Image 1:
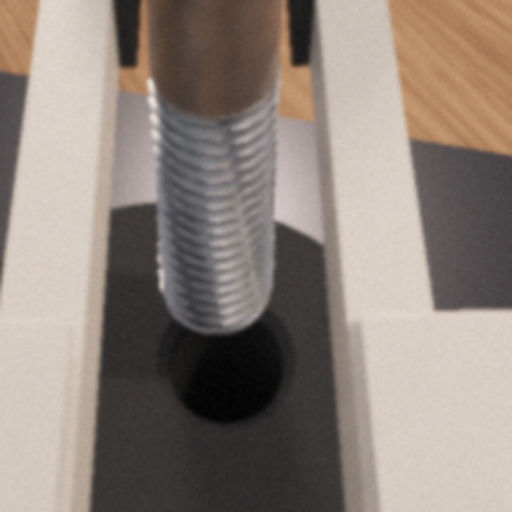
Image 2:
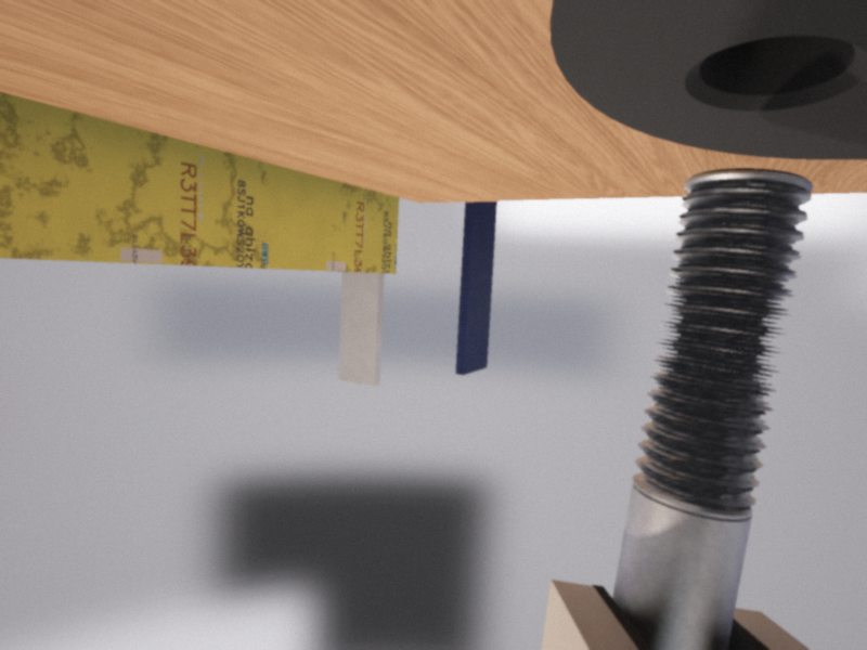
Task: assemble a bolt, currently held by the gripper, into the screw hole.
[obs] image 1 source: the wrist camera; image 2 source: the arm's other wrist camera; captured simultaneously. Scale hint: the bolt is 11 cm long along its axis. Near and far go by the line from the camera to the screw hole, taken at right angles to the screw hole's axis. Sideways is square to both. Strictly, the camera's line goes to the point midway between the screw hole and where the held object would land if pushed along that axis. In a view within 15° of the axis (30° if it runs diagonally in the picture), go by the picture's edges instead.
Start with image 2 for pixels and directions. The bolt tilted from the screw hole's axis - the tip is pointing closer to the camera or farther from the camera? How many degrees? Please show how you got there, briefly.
Tip at (746, 182)
50 mm back along its center line: (695, 465)
If it were straight, that would be at (702, 469)
The difference has a component of 2.0 px farther from the camera
At about 1.01 px/mm, that's 2.0 / 1.01 = 2.0 mm
Its tail end leans asin(2.0 / 50) = 2° that way, so its tip points closer to the camera
So: 2° closer

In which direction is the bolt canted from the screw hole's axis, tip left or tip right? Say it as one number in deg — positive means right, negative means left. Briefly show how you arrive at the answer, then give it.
Tip at (746, 182)
50 mm back along its center line: (695, 465)
If it were straight, that would be at (702, 469)
The difference has a component of 7.3 px left
At about 6.48 px/mm, that's 7.3 / 6.48 = 1.1 mm
Its tail end leans asin(1.1 / 50) = 1° that way, so its tip points right
So: 1

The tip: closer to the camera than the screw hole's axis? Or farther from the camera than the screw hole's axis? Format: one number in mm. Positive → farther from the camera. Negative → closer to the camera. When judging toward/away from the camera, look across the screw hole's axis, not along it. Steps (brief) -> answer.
Image 2: tip at (746, 182), screw hole at (770, 78)
Image 1: tip at (216, 286), screw hole at (226, 359)
Let g be the gap along the axis, d the offset away from image 2's camera, and s the offset to the right in image 2
s ≈ -1.1 mm
In image 2 it looks 16.2 mm out along the axis: 0.91 g + 0.42 d = 16.2
In image 1 it looks 11.8 mm out along the axis: 0.46 g + 0.78 d - 0.43 s = 11.8
Solving: g = 15.3 mm, d = 5.5 mm
So: 5.5

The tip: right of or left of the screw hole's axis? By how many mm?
1.1 mm left
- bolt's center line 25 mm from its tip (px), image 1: (215, 197)
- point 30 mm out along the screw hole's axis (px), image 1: (226, 268)
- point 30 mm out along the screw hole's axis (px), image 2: (741, 262)
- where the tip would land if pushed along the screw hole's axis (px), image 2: (759, 94)
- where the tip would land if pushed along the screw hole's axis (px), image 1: (217, 331)

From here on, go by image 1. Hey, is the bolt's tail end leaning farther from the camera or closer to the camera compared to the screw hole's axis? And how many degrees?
3° farther

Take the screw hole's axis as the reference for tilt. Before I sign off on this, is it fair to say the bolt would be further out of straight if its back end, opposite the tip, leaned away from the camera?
Yes
